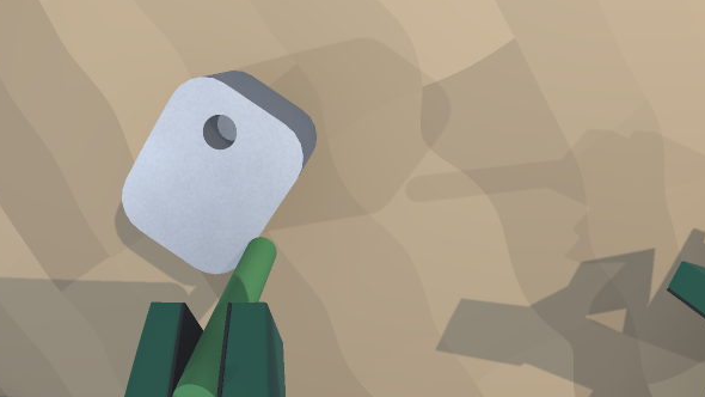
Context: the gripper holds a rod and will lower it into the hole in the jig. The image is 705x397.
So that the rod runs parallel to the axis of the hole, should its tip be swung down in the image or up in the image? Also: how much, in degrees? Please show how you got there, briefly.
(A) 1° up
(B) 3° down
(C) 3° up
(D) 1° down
Tip at (261, 251)
50 mm back along its center line: (206, 376)
If it were straight, that would be at (203, 362)
The difference has a component of 14.8 px down in the image
At about 5.18 px/mm, that's 14.8 / 5.18 = 2.9 mm
Its back end leans asin(2.9 / 50) = 3° that way, so its tip points up in the image
Answer: B
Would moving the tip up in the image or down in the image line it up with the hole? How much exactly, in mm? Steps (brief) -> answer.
Tip at (261, 251), hole at (219, 132)
Gap along the axis ≈ 2.1 mm
Pushed straight in, it lands at (263, 248)
Its miss has a component of 117.4 px down in the image
Scale that way ≈ 4.05 px/mm
Offset = 117.4 / 4.05 = 29.0 mm
Answer: 29.0 mm up
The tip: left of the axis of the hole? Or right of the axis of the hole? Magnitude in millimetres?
8.8 mm right
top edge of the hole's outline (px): (218, 114)
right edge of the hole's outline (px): (236, 131)
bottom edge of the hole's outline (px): (220, 149)
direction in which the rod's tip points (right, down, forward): [-0.01, -0.40, 0.92]
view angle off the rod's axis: 27°
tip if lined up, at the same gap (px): (217, 133)
